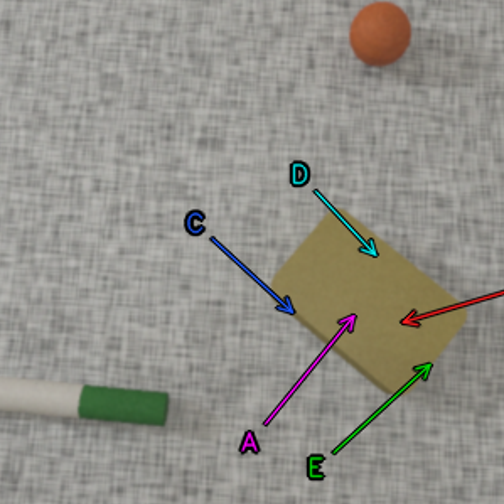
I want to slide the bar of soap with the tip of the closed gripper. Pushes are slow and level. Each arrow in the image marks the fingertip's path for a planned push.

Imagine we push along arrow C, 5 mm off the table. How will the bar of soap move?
It slides, and turns counterclockwise by about 15° (seen from above).
